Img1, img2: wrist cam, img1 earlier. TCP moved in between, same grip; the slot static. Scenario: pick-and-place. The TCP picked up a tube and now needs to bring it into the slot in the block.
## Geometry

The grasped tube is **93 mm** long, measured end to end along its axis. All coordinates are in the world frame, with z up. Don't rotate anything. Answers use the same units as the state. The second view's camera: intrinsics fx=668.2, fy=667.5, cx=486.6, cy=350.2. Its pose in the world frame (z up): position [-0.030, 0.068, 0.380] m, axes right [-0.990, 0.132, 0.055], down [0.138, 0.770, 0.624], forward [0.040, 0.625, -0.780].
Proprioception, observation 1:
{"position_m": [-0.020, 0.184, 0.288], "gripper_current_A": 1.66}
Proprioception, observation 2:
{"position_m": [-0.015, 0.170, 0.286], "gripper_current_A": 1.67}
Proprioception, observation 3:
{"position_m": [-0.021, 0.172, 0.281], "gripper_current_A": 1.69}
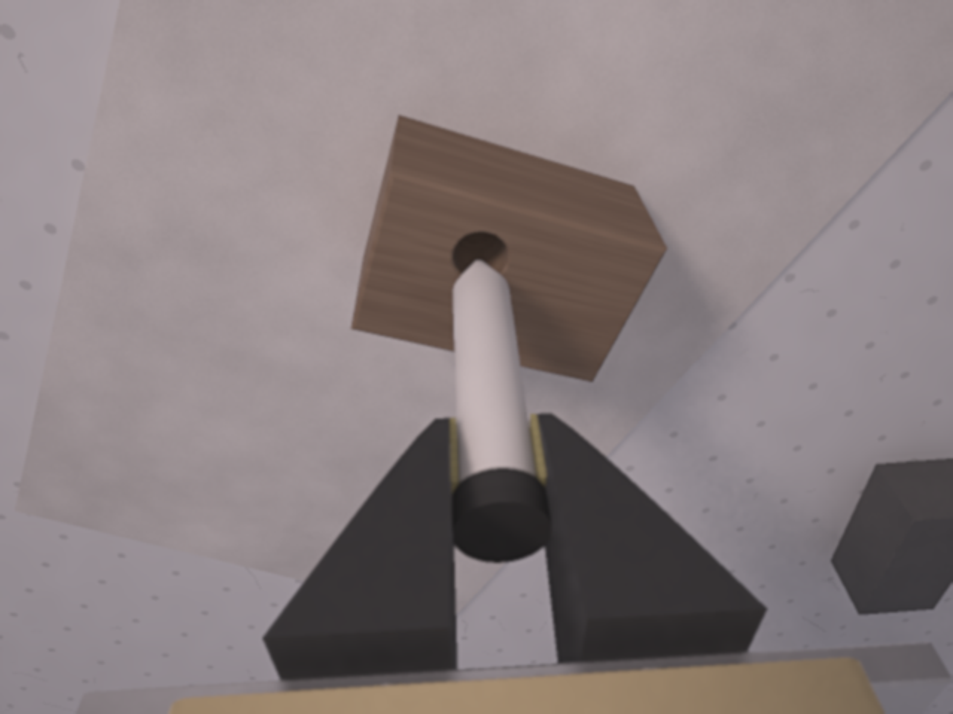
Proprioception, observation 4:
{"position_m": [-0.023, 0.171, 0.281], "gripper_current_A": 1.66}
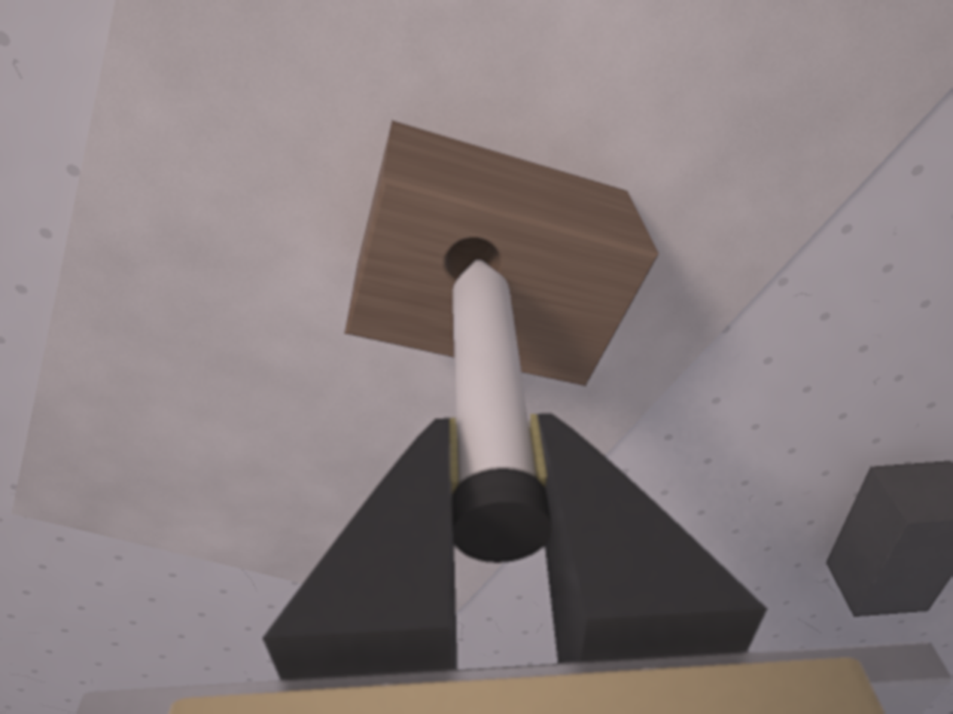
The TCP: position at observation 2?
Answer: [-0.015, 0.170, 0.286]
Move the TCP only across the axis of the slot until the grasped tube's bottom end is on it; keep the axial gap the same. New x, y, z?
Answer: [-0.021, 0.170, 0.281]
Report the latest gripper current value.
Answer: 1.66 A
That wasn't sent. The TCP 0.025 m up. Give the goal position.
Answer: [-0.023, 0.171, 0.306]
